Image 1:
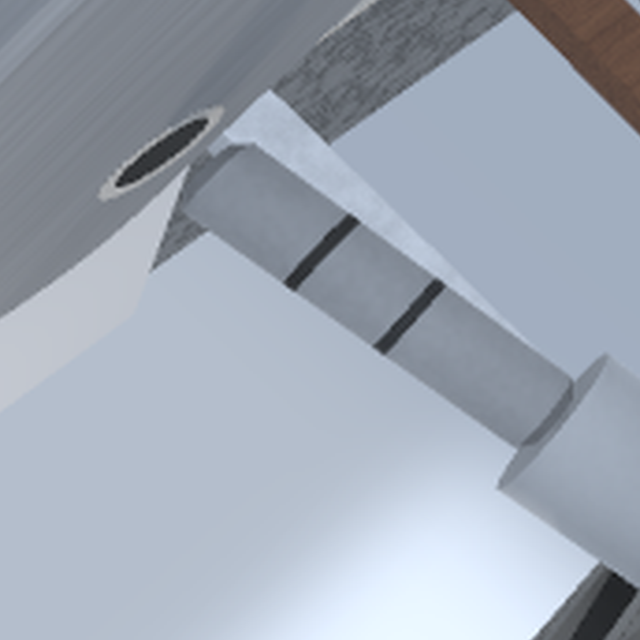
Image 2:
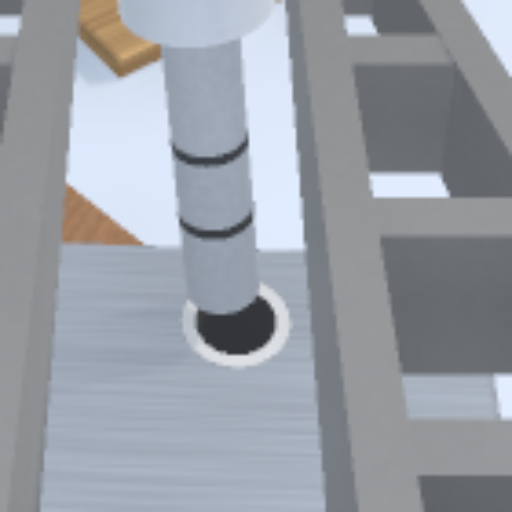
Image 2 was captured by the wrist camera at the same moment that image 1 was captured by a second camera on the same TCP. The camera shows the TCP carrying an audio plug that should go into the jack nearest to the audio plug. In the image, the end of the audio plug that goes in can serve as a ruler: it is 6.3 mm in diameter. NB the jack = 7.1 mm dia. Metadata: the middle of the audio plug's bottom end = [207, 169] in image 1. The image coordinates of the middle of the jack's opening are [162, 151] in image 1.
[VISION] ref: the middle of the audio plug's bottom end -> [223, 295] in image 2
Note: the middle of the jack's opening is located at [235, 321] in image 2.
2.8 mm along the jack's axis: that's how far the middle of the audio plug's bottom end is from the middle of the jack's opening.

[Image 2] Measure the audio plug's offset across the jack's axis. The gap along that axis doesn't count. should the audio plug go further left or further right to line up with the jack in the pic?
further right
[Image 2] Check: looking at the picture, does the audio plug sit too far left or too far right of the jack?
Too far left
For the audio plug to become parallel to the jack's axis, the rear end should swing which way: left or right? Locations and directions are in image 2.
right
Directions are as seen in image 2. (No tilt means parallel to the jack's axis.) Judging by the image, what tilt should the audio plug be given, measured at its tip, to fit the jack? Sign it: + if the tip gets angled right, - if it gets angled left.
-5°
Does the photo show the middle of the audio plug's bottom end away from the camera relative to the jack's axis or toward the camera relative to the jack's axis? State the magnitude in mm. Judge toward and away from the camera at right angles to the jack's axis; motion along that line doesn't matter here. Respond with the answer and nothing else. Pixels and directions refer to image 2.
away, 0.4 mm
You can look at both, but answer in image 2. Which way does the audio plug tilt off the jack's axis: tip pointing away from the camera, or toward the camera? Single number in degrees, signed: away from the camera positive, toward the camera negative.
-7
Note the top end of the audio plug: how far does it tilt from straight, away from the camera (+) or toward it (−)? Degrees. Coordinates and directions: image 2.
7°
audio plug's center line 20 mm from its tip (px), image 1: [443, 340]
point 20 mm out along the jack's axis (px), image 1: [373, 353]
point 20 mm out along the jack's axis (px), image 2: [240, 156]
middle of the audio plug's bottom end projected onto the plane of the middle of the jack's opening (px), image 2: [223, 316]
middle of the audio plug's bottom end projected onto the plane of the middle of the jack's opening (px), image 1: [177, 139]
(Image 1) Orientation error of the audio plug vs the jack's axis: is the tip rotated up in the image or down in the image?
down
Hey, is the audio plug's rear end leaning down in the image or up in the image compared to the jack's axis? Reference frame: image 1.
up
